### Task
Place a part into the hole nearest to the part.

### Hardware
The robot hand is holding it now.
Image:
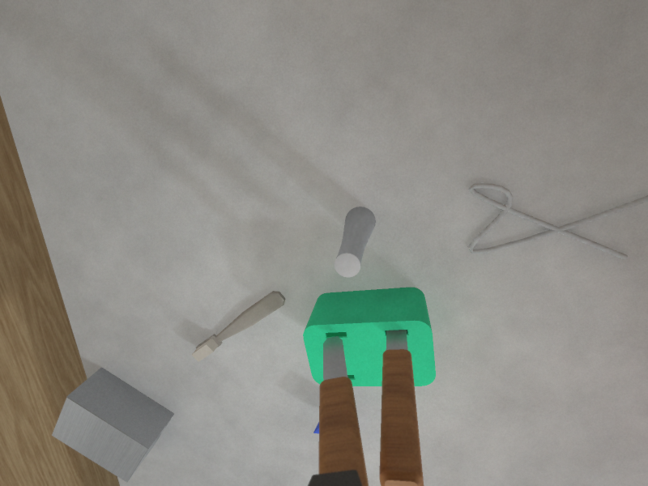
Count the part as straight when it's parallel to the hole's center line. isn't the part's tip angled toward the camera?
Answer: no

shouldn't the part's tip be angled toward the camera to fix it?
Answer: yes

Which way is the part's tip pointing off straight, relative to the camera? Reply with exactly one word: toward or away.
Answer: away

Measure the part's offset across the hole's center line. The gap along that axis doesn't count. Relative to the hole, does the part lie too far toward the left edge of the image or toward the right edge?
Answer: It lies too far toward the left edge.

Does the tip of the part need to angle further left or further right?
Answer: Further right
